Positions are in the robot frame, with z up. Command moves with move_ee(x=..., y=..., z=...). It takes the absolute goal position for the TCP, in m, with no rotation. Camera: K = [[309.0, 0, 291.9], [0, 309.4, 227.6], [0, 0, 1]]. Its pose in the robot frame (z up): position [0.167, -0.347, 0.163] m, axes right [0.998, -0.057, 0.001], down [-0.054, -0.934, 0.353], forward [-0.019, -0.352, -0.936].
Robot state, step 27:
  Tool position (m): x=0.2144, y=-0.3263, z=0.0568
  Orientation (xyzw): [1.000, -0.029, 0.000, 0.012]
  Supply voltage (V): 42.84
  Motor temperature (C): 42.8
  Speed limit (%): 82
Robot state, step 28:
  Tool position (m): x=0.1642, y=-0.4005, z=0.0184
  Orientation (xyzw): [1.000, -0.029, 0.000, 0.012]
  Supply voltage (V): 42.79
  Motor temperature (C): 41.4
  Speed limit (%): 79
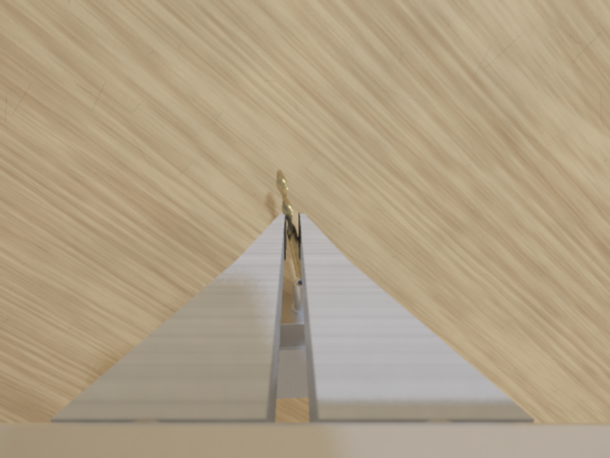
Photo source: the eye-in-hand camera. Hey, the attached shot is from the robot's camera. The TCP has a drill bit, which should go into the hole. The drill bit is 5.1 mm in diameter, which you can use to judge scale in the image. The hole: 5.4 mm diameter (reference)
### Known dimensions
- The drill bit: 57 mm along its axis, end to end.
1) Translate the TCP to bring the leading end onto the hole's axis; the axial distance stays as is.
move_ee(x=0.1643, y=-0.4005, z=0.0178)
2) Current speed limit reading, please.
79%
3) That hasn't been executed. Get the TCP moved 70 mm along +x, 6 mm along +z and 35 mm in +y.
move_ee(x=0.2342, y=-0.3655, z=0.0244)
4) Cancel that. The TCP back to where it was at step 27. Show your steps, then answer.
Now at x=0.1642, y=-0.4005, z=0.0184
Move by x=0.0502, y=0.0742, z=0.0384
x: 0.1642 + 0.0502 = 0.2144
y: -0.4005 + 0.0742 = -0.3263
z: 0.0184 + 0.0384 = 0.0568
Answer: move_ee(x=0.2144, y=-0.3263, z=0.0568)
